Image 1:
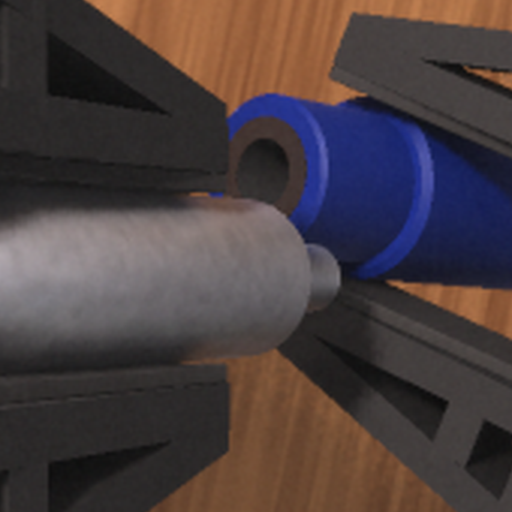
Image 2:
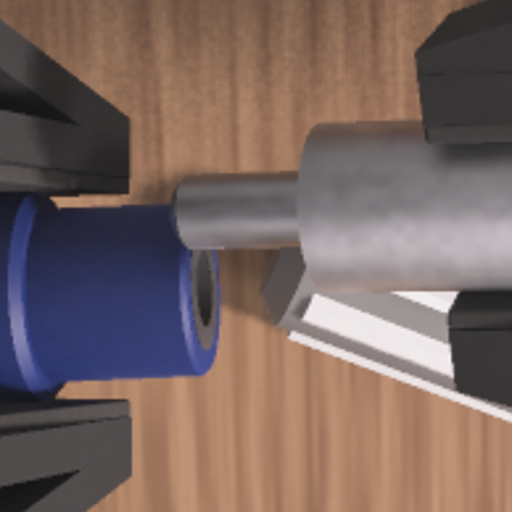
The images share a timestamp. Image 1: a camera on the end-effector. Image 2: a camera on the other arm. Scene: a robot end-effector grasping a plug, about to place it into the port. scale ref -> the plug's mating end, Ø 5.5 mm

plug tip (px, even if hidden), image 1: [316, 277]
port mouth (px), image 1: [263, 173]
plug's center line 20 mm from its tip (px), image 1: [172, 278]
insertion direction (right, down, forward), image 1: [0.52, 0.05, 0.85]
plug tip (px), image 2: [180, 212]
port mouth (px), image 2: [204, 288]
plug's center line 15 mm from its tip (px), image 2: [379, 206]
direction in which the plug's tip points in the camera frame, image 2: [-0.98, 0.02, 0.19]
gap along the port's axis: 0.05 cm
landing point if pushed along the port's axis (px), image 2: [173, 212]
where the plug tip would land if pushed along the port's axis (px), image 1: [320, 278]

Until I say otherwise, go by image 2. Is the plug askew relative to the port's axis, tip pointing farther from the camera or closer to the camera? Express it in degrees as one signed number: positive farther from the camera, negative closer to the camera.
11

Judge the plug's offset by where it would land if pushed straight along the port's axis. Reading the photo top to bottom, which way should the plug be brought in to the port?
Toward the bottom

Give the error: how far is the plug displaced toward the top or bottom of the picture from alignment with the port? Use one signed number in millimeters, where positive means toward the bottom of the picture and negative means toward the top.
-5.9 mm

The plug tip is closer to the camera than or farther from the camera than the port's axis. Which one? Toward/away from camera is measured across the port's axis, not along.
closer

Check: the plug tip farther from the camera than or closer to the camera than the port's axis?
closer

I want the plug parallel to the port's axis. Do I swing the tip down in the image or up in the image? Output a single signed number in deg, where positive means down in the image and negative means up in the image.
1
